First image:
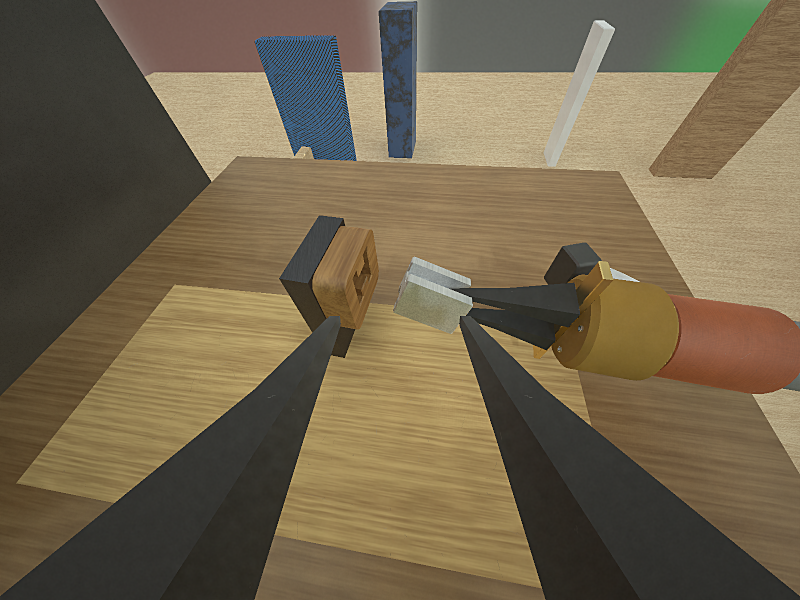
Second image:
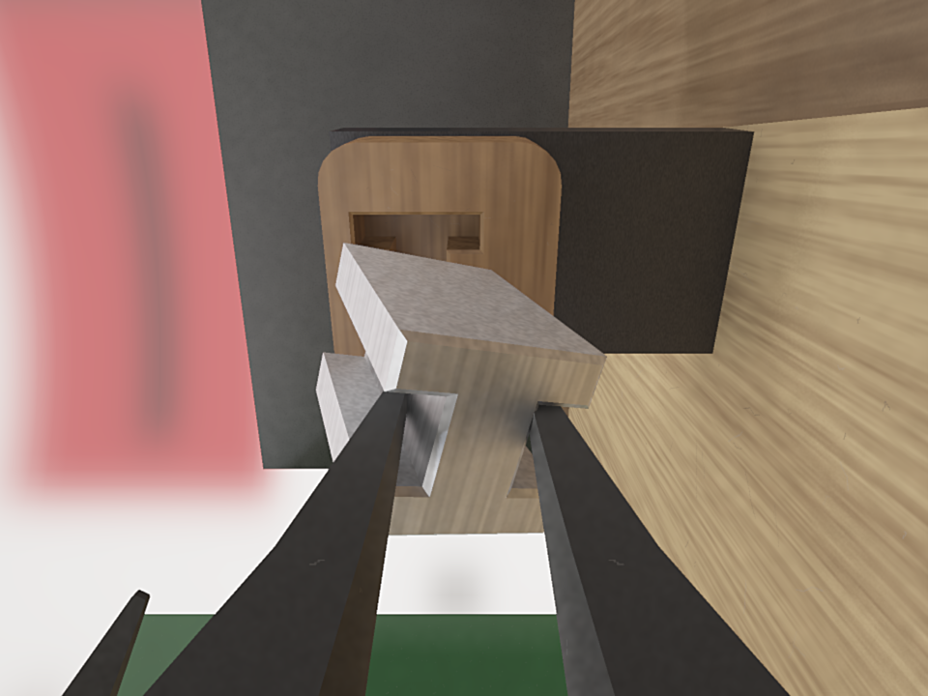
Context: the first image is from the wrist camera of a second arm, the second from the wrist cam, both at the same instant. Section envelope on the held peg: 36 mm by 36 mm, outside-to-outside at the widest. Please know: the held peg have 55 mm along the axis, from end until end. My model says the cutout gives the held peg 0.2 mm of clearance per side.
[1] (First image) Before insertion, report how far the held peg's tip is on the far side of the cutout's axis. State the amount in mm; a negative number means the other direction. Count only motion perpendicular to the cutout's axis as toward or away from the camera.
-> -2

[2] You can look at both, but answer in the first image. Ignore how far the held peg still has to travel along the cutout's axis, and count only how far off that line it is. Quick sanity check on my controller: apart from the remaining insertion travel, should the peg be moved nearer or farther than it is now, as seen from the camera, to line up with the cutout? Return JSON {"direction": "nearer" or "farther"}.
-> {"direction": "farther"}

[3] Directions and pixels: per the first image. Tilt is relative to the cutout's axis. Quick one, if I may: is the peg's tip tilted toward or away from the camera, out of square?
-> Toward

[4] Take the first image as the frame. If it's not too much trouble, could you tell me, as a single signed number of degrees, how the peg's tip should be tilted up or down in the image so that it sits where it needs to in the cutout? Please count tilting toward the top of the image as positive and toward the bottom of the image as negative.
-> -12°

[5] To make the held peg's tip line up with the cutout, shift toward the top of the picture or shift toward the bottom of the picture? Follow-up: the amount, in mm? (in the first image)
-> Up, 1 mm

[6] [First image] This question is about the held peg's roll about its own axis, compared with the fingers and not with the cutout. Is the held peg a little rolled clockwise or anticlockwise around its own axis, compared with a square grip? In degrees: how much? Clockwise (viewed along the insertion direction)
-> Clockwise, 15°

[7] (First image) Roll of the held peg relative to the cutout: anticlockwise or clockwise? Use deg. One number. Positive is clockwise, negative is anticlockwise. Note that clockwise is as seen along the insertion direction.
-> 15
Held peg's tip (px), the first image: x=402, y=283
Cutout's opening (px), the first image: x=363, y=276
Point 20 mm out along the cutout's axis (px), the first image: x=385, y=280
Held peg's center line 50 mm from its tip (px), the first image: x=456, y=304
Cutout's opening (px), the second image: x=418, y=277
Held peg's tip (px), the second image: x=403, y=327
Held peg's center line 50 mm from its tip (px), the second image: x=473, y=433
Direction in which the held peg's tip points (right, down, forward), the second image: [-0.33, -0.39, 0.86]
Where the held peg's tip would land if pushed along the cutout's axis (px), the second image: x=415, y=284
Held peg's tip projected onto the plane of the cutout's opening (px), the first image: x=362, y=277

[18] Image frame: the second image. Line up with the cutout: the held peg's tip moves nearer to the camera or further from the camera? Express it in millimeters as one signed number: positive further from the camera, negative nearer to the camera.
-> -2

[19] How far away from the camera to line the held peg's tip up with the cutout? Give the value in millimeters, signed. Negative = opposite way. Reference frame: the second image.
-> -2
